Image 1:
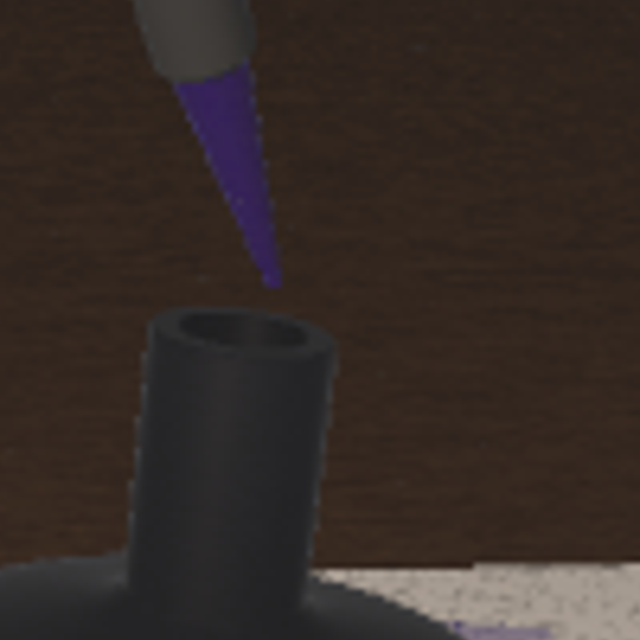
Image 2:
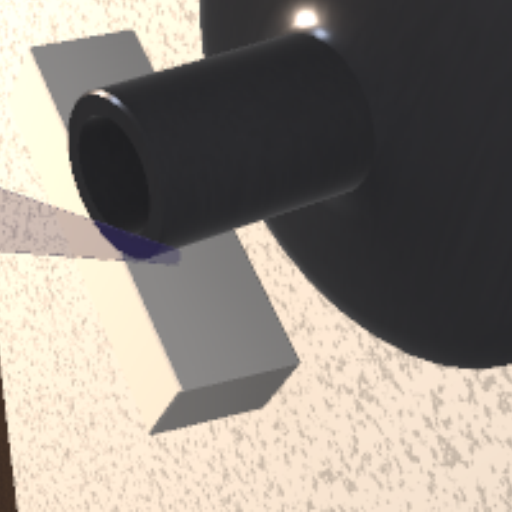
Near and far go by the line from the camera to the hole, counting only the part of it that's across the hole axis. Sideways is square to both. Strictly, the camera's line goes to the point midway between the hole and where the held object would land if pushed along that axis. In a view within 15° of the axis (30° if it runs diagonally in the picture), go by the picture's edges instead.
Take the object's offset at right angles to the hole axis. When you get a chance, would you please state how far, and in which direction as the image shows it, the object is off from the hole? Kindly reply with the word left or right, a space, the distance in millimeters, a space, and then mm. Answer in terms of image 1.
right 3 mm

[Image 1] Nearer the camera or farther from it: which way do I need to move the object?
Nearer the camera.

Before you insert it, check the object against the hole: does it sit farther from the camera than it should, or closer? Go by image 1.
Farther

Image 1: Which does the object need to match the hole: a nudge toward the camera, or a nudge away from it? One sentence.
It needs a nudge toward the camera.

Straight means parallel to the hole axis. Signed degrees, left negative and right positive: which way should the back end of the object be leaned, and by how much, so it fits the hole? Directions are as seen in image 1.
+19.8°

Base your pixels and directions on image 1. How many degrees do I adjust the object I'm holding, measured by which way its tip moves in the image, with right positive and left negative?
-19.8°

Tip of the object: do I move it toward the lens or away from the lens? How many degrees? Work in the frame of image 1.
Toward the lens, 20.1°
